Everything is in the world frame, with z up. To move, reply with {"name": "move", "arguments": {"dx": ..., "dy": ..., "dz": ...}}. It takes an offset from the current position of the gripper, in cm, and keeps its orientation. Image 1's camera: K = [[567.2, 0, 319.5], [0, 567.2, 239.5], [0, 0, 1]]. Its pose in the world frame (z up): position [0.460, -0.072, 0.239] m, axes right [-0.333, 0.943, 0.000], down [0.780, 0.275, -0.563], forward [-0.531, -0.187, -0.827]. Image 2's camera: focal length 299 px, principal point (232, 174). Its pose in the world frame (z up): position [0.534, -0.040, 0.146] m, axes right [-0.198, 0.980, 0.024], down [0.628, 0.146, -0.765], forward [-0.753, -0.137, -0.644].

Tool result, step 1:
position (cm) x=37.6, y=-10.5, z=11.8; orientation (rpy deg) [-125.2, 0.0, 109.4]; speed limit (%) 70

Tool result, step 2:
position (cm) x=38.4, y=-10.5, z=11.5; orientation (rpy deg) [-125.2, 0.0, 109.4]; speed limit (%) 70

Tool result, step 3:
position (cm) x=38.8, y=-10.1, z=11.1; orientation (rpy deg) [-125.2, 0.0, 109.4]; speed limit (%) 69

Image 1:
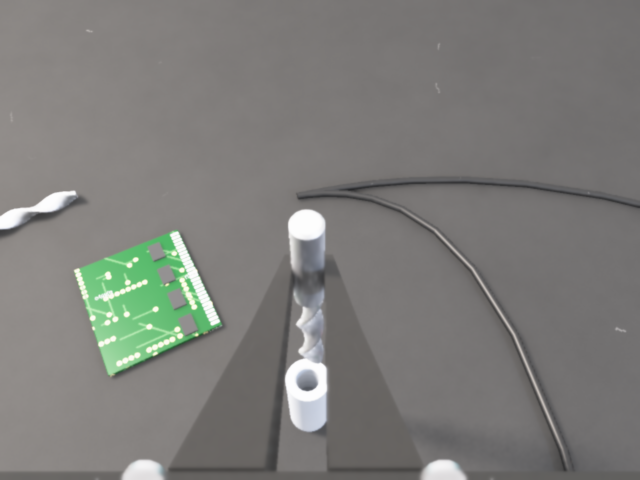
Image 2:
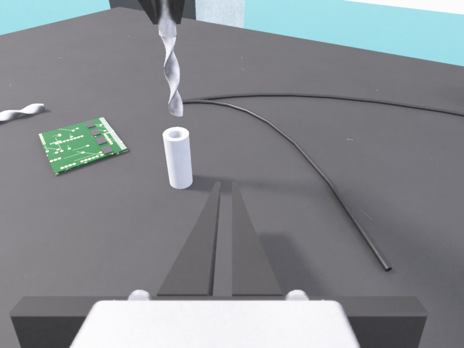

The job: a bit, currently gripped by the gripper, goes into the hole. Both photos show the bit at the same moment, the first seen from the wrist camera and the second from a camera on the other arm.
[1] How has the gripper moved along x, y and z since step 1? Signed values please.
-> x=1.2, y=0.4, z=-0.7
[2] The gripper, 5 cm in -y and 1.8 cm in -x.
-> {"name": "move", "arguments": {"dx": -1.8, "dy": -5.0, "dz": 0.0}}
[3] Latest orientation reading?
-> [-125.2, 0.0, 109.4]
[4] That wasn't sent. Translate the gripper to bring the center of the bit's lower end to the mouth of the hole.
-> {"name": "move", "arguments": {"dx": 0.4, "dy": 0.0, "dz": -1.0}}
